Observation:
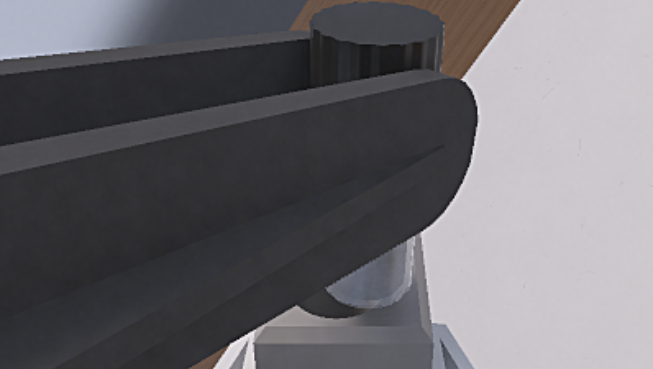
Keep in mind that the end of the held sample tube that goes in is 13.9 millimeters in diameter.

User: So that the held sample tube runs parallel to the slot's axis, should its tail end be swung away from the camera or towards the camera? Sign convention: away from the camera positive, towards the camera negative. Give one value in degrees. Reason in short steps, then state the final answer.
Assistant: If it were straight, the held sample tube would be seen about 52° from end-on
It's seen about 54° from end-on
Its tail end leans 54 - 52 = 2° away from the camera, so its tip points towards the camera
Answer: -2

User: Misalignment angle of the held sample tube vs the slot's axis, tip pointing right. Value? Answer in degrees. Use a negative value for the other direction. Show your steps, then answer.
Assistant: Tip at (366, 284)
30 mm back along its center line: (373, 106)
If it were straight, that would be at (368, 108)
The difference has a component of 5.8 px right
At about 7.38 px/mm, that's 5.8 / 7.38 = 0.8 mm
Its tail end leans asin(0.8 / 30) = 2° that way, so its tip points left
Answer: -2

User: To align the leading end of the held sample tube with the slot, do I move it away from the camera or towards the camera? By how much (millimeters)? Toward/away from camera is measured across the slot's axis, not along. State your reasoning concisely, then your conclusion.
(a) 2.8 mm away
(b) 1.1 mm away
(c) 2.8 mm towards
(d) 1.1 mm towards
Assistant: Tip at (366, 284), slot at (337, 288)
Gap along the axis ≈ 3.0 mm
Pushed straight in, it lands at (366, 299)
Its miss has a component of 10.7 px towards the camera
Scale that way ≈ 3.88 px/mm
Offset = 10.7 / 3.88 = 2.8 mm
Answer: a

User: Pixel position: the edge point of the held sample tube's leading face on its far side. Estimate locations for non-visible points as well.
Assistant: (365, 261)

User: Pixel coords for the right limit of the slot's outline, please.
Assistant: (383, 288)

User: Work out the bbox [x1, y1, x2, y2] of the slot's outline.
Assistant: [290, 261, 383, 318]

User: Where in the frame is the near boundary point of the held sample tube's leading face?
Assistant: (367, 308)

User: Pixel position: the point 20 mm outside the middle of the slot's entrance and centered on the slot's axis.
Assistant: (335, 181)

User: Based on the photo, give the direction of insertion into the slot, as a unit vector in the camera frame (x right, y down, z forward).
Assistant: [0.00, 0.81, 0.58]

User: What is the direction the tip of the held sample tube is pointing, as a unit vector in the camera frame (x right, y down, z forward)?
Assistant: [-0.03, 0.83, 0.56]
